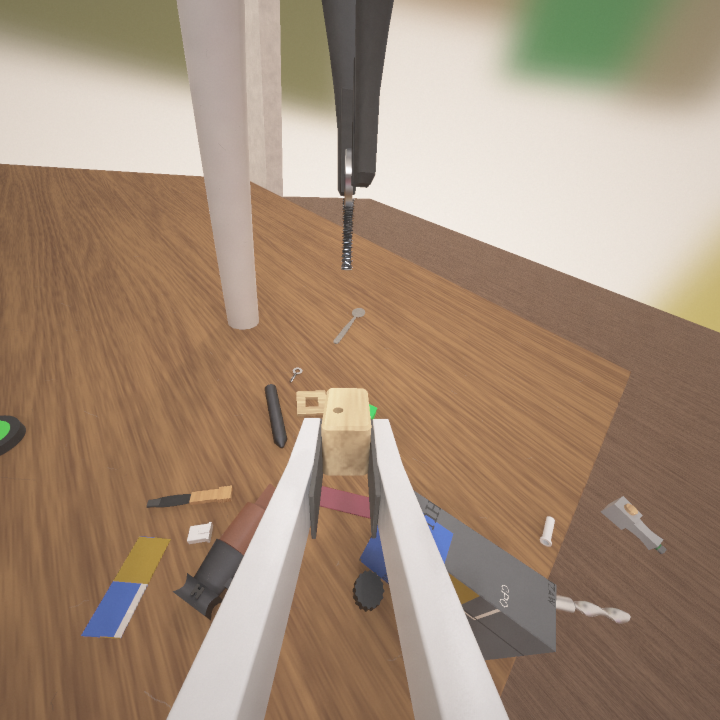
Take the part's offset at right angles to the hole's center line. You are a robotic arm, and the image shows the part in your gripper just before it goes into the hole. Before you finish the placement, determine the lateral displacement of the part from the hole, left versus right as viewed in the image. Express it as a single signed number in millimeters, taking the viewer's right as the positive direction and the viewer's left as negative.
+3 mm
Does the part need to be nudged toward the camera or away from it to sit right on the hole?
Away from it
